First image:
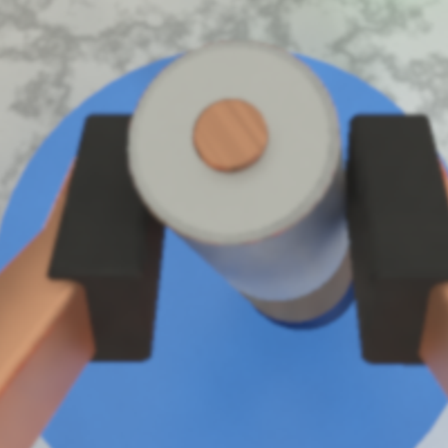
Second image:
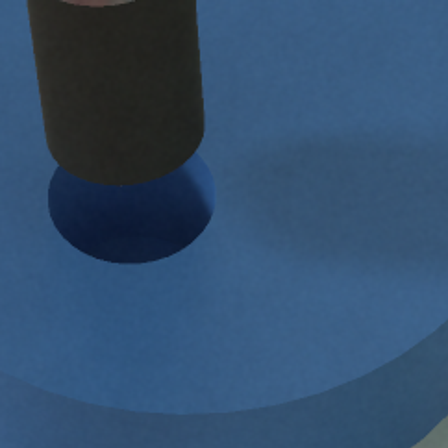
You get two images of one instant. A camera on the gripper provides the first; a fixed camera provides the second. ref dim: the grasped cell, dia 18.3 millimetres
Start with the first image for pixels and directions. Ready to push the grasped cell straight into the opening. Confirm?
No. Swing the grasped cell's top 4.6° right and 5.8° up in the image, pivoting on its tip. Move the grasped cell 1 mm right and 1 mm up in the image. Then push it straight in.
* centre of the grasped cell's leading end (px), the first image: (293, 260)
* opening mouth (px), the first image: (300, 269)
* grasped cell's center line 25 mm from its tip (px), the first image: (277, 228)
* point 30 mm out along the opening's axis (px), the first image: (301, 212)
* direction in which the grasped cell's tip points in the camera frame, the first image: [0.15, 0.32, 0.94]
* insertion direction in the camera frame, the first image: [0.07, 0.41, 0.91]
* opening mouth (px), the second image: (131, 195)
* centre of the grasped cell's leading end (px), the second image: (125, 131)
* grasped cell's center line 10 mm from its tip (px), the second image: (118, 65)
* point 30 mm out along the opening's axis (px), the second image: (124, 23)
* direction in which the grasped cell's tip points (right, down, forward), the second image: [0.11, 0.60, 0.79]
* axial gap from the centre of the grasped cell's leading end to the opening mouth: 10 mm
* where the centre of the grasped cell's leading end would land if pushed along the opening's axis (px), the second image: (127, 185)
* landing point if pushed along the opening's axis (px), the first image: (293, 276)
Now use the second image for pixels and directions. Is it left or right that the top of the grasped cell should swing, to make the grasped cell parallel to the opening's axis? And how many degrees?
2.8° right
